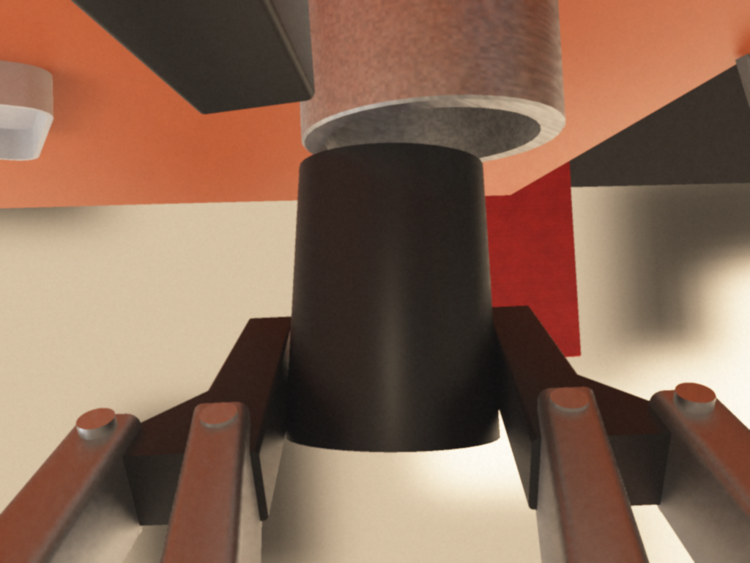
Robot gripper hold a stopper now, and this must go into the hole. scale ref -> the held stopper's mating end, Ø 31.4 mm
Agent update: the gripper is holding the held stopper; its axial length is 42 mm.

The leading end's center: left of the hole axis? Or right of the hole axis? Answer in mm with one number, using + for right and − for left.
-6.5
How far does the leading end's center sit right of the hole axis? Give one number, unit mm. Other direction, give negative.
-6.5
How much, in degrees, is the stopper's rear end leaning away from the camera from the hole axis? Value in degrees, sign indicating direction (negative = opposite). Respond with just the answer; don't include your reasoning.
-2
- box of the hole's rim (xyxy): [325, 107, 540, 165]
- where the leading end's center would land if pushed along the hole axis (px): (390, 155)
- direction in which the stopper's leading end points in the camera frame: [0.00, -1.00, 0.09]
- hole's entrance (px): (431, 140)
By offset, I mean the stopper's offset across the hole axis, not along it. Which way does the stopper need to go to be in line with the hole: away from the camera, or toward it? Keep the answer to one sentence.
It needs to go toward the camera.
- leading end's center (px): (390, 169)
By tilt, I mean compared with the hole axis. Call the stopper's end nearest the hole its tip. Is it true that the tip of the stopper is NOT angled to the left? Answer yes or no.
yes
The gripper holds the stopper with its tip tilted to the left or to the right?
The tip is tilted to the right.
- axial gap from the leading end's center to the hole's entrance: 2.2 mm
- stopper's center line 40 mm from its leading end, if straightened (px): (402, 419)
